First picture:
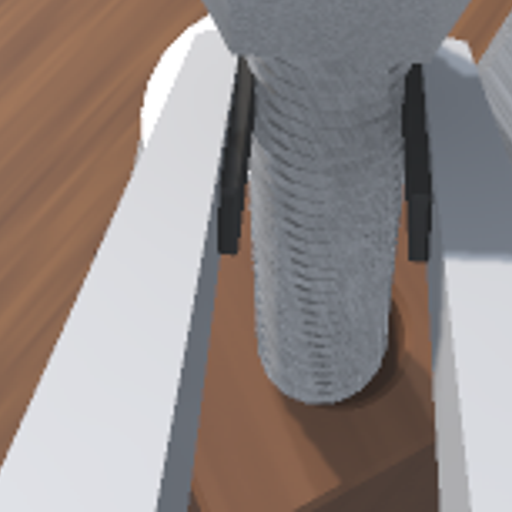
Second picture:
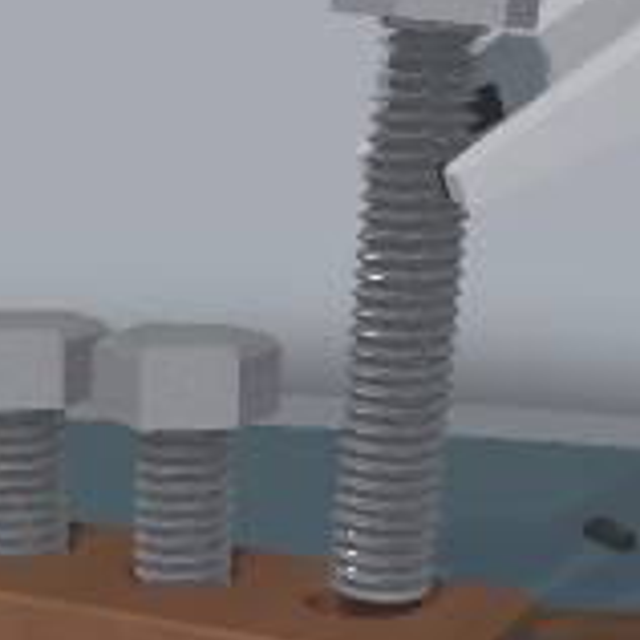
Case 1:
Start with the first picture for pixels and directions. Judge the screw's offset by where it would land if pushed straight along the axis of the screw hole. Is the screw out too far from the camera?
No
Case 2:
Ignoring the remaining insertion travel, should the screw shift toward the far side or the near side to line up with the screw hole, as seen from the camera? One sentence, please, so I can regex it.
It should shift toward the far side.
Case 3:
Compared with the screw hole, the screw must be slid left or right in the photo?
Right
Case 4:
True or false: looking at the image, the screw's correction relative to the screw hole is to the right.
True
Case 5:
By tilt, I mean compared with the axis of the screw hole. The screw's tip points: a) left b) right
b
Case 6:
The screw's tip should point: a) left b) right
a
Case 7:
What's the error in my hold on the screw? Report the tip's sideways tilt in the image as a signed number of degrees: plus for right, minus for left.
3°
